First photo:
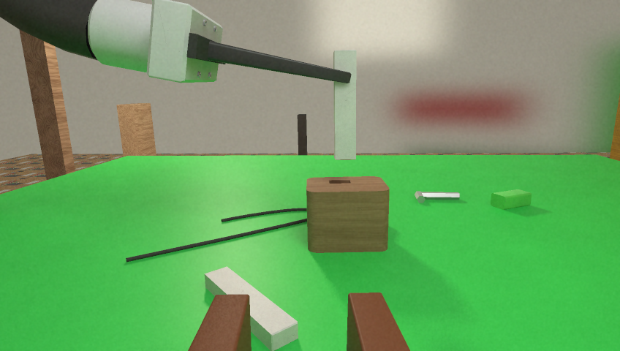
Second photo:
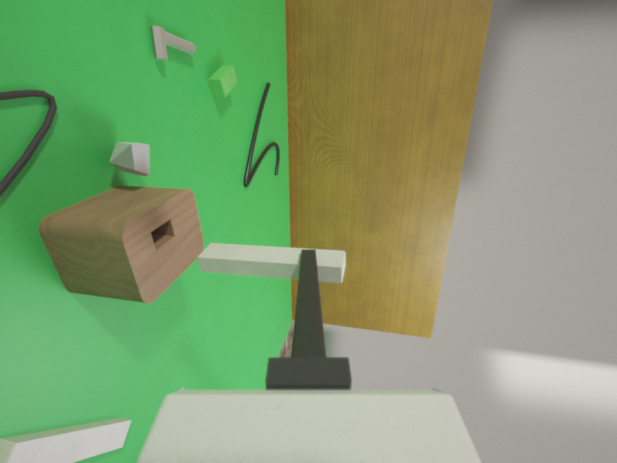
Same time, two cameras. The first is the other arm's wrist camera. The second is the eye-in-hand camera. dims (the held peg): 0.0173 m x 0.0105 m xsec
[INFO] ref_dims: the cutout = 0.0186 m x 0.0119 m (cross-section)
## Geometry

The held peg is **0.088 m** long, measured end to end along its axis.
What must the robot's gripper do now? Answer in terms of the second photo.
Move the held peg 12 mm up in the image and 11 mm towards the camera. Then slide it straight in.
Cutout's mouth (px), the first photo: (339, 181)
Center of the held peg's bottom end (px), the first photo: (344, 159)
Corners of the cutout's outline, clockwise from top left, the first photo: (329, 180), (349, 179), (350, 183), (329, 183)
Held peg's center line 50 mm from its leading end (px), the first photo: (344, 98)
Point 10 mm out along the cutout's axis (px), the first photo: (339, 170)
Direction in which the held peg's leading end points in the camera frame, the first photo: [0.02, 0.98, 0.19]
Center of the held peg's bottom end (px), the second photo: (205, 256)
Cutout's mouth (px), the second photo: (163, 234)
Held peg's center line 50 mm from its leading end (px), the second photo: (280, 262)
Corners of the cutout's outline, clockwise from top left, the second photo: (151, 232), (170, 219), (175, 236), (156, 250)
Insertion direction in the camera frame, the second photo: [-0.98, -0.08, 0.19]
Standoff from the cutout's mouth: 23 mm
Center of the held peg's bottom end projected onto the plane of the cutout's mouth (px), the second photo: (172, 253)
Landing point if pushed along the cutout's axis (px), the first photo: (344, 185)

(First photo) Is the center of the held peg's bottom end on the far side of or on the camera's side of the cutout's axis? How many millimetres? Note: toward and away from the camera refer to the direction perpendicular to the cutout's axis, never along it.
Camera's side, 15 mm

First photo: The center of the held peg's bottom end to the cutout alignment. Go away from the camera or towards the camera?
Away
